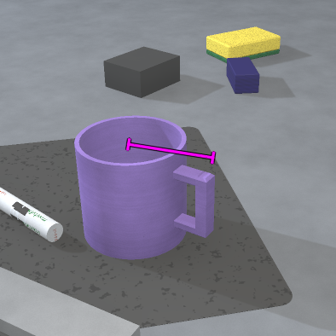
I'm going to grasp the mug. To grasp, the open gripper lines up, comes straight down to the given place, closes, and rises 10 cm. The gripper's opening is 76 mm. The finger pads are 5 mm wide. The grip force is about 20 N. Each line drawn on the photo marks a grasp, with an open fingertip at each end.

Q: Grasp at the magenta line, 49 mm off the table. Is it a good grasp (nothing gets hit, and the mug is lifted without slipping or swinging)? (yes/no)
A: no
